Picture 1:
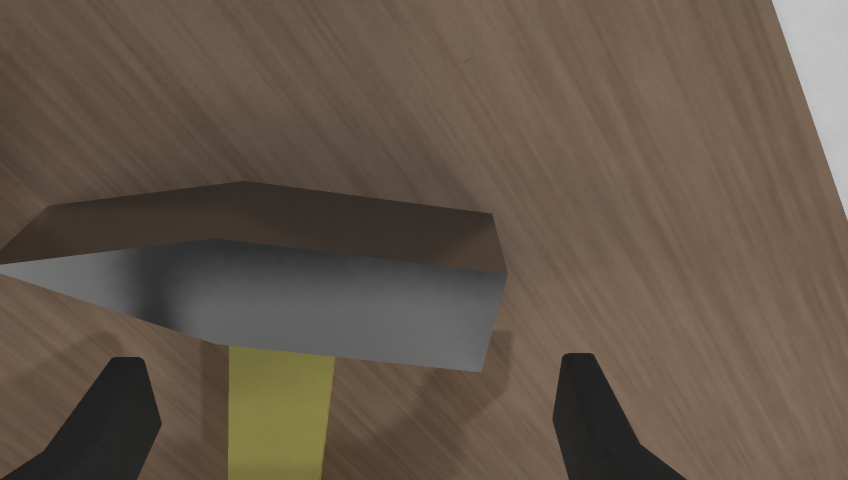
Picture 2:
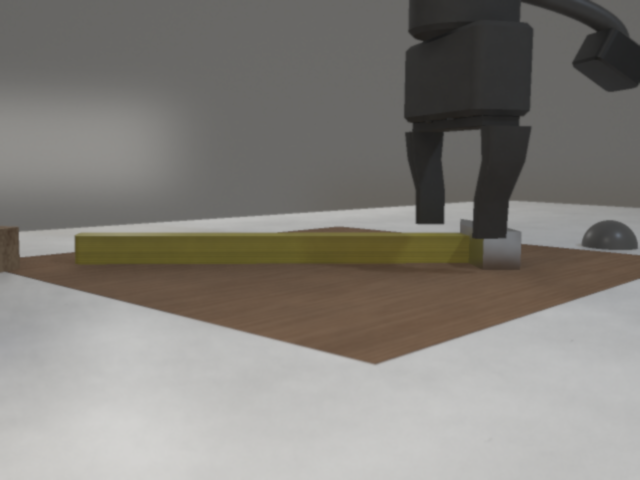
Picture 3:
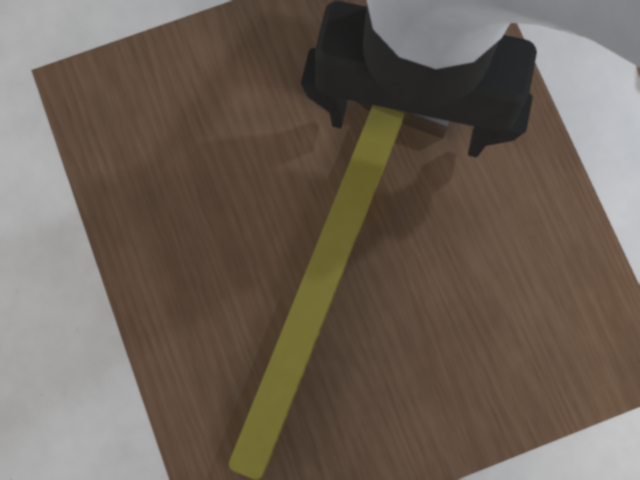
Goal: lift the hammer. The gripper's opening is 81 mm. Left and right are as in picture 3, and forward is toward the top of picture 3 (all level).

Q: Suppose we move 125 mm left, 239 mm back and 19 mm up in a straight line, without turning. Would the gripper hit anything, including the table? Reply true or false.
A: false
